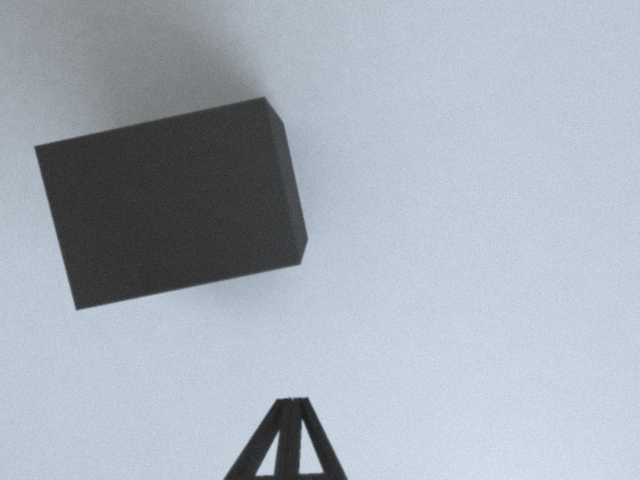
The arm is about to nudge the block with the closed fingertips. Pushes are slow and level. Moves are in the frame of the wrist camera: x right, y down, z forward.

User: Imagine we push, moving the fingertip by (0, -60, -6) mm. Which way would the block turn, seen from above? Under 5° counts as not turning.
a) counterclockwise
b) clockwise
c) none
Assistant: a

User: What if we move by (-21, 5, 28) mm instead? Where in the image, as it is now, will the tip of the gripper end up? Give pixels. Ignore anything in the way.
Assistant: (220, 396)
